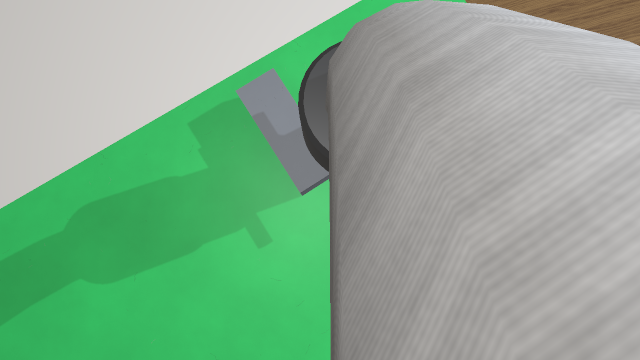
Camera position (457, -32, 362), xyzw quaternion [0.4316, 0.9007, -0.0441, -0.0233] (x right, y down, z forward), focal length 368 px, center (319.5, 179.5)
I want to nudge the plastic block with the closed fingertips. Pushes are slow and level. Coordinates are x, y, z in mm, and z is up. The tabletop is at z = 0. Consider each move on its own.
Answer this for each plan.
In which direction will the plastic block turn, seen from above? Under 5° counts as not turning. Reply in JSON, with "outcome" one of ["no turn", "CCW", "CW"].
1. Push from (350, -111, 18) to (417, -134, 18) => {"outcome": "CCW"}
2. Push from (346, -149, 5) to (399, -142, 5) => {"outcome": "CCW"}
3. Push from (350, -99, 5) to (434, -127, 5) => {"outcome": "CCW"}
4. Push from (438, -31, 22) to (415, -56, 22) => {"outcome": "CCW"}
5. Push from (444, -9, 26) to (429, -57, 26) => {"outcome": "no turn"}
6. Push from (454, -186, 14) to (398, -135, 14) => {"outcome": "CW"}
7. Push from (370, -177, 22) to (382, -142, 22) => {"outcome": "no turn"}
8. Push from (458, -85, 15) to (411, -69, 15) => {"outcome": "CCW"}
